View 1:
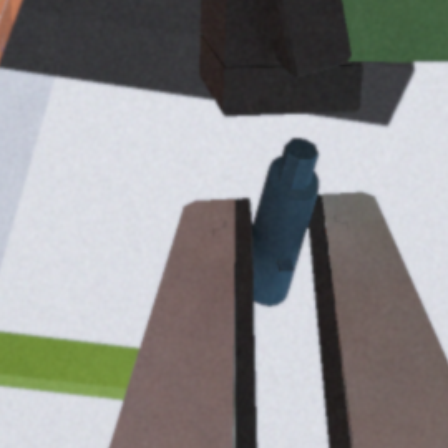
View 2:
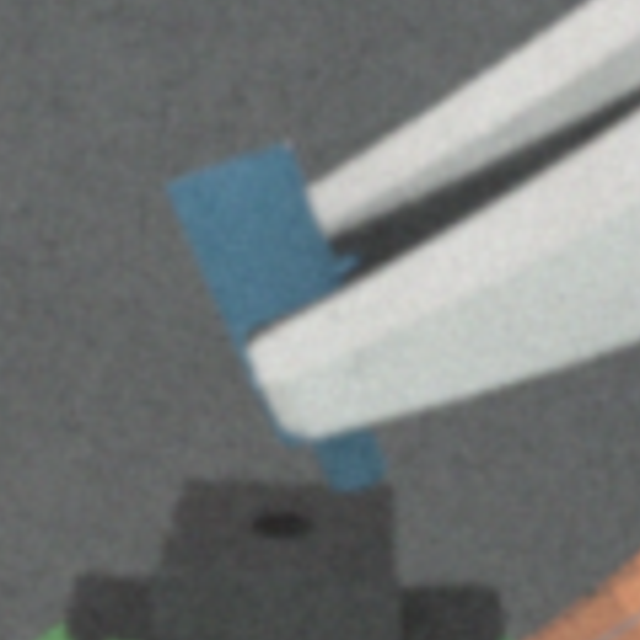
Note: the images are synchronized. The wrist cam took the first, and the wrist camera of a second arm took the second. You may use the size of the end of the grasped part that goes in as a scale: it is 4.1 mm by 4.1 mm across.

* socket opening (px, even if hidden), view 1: [274, 94]
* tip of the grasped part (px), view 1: [302, 148]
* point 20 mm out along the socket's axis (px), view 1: [266, 234]
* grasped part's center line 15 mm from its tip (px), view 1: [278, 230]
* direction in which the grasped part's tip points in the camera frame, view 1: [0.16, -0.78, -0.61]
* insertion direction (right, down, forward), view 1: [0.04, -0.95, -0.31]
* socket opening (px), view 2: [281, 524]
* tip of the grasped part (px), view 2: [360, 478]
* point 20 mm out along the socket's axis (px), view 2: [278, 283]
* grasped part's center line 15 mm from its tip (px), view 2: [282, 299]
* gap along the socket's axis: 5 mm
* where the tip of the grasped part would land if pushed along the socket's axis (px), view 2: [361, 539]
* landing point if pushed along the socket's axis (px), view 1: [304, 108]

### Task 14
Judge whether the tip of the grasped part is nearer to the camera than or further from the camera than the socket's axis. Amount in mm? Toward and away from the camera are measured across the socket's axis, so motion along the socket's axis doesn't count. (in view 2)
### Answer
nearer, 3 mm

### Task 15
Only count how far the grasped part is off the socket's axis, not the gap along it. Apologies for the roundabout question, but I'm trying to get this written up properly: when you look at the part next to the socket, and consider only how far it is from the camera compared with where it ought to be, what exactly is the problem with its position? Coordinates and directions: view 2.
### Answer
It's too close to the camera

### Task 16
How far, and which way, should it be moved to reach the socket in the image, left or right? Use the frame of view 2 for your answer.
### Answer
6 mm left

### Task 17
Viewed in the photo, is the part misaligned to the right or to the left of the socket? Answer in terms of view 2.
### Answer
Right

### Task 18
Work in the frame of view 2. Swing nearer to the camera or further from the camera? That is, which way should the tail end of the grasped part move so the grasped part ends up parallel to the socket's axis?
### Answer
nearer

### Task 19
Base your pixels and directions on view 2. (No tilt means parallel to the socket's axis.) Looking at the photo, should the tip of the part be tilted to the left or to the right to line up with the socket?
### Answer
To the left.

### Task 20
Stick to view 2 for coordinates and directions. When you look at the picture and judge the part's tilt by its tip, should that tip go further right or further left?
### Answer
The tip should go further left.
